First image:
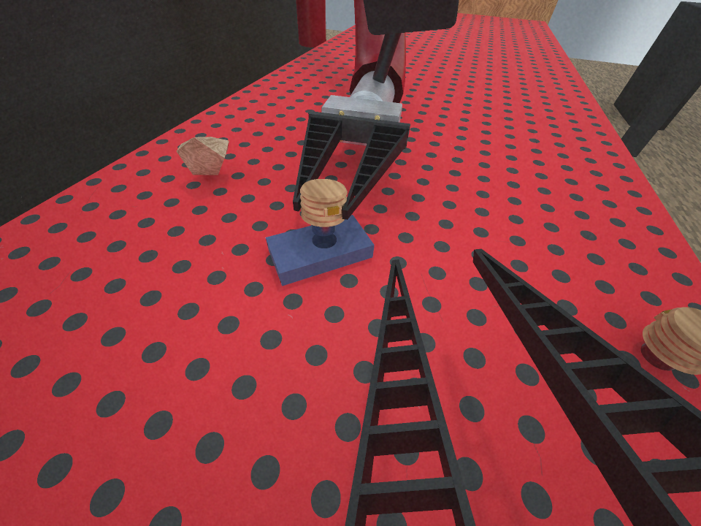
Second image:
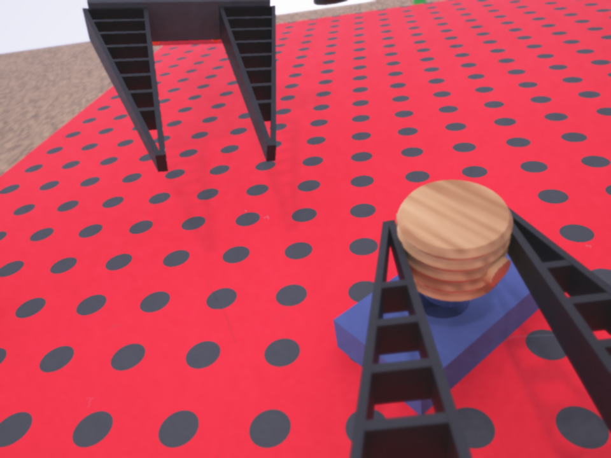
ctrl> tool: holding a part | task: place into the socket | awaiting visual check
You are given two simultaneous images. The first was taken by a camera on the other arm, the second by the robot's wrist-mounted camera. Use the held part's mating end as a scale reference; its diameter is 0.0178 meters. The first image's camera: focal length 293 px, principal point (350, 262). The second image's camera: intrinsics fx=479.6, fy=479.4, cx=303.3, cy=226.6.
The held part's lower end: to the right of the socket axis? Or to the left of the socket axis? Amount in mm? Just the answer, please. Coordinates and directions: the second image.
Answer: Right, 1.8 mm

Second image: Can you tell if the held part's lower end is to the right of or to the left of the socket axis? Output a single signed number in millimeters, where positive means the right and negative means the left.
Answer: 1.8

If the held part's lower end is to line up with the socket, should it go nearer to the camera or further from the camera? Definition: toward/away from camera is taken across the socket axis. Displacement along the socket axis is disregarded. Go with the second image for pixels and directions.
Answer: Further

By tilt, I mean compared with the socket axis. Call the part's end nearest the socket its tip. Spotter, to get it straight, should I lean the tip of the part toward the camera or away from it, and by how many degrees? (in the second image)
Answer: Toward the camera, 9°

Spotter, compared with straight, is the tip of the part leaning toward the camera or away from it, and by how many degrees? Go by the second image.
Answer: Away from the camera, 9°

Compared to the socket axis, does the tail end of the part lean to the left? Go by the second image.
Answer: No

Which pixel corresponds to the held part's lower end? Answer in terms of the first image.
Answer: (323, 229)

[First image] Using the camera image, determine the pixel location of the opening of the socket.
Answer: (324, 239)

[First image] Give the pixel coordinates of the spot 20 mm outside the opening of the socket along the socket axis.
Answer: (323, 218)

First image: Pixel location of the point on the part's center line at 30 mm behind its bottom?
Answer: (323, 192)

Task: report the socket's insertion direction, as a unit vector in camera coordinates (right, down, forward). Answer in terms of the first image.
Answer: [-0.04, 0.67, 0.74]

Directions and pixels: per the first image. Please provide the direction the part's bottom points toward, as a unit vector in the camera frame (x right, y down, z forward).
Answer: [-0.07, 0.77, 0.63]

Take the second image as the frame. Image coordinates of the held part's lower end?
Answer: (446, 286)

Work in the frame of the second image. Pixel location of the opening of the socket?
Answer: (440, 298)

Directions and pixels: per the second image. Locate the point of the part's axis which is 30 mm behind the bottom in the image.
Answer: (453, 219)

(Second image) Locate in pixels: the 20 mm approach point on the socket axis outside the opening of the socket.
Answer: (441, 252)

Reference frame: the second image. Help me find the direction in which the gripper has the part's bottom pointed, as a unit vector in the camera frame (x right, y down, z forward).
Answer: [0.14, 0.72, 0.68]

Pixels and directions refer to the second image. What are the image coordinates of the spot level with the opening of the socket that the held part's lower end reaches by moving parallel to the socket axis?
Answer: (446, 303)

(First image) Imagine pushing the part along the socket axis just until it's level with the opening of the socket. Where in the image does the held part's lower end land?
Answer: (323, 237)
